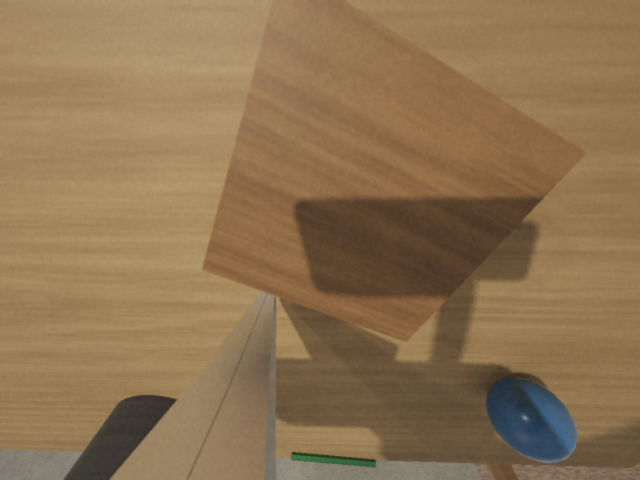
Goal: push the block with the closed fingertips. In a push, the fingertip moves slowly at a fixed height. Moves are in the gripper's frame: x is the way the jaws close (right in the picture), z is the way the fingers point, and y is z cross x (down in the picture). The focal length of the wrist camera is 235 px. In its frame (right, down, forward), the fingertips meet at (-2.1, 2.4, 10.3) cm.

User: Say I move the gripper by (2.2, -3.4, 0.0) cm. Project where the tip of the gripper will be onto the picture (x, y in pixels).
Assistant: (323, 225)

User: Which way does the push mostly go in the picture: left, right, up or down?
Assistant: up

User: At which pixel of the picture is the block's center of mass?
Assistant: (357, 196)

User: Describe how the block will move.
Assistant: It slides along with almost no turn.

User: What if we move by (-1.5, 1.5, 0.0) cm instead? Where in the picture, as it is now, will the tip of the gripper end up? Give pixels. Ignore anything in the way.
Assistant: (242, 318)

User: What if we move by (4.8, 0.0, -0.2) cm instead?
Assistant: (380, 300)

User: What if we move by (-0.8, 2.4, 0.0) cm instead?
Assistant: (259, 333)
